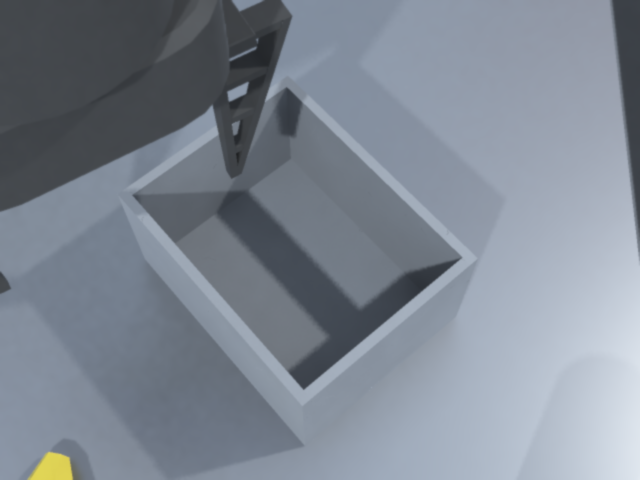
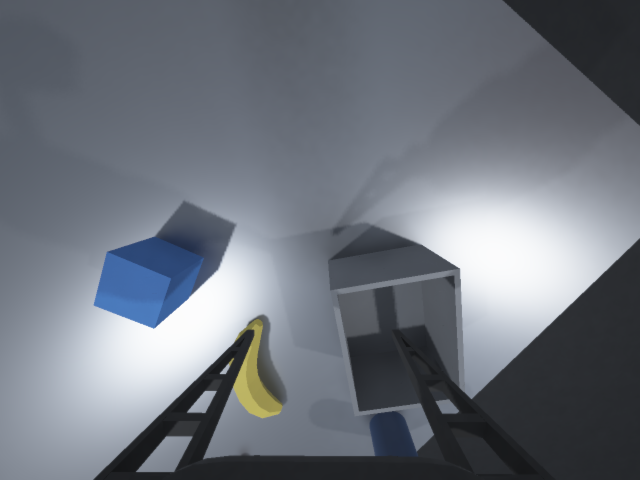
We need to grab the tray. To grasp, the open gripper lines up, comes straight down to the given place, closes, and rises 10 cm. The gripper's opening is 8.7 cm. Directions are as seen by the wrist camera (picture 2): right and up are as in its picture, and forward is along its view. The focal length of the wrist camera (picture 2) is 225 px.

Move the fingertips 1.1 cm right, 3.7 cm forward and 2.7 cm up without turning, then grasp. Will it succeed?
Yes.
